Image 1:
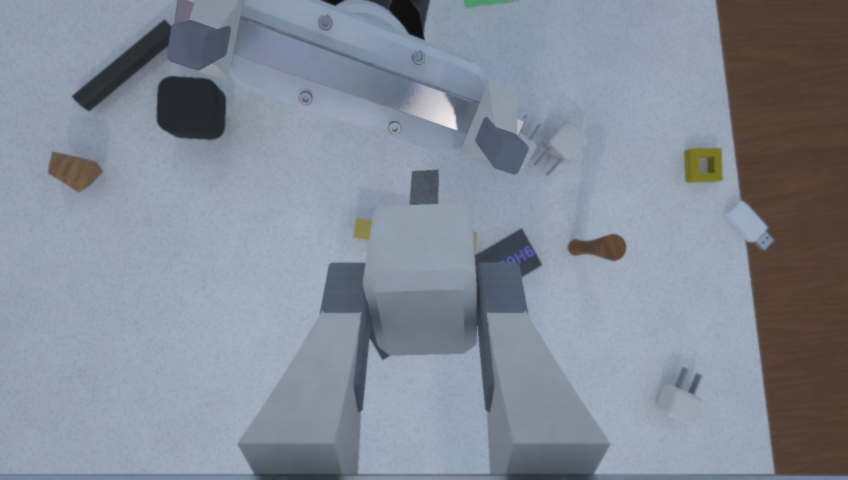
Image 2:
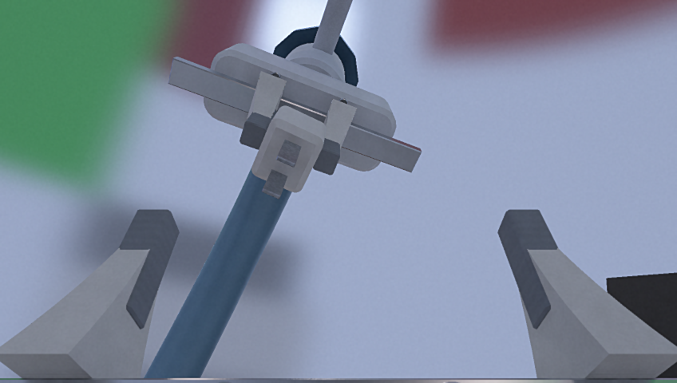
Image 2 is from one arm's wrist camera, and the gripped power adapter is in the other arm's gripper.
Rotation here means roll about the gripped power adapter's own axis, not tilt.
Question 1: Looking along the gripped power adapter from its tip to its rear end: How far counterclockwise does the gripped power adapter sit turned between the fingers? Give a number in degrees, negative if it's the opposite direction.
-5

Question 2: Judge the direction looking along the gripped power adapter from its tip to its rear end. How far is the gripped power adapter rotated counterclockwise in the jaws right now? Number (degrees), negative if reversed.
-5

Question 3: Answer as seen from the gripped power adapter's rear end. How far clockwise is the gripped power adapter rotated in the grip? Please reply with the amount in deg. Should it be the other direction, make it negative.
-5
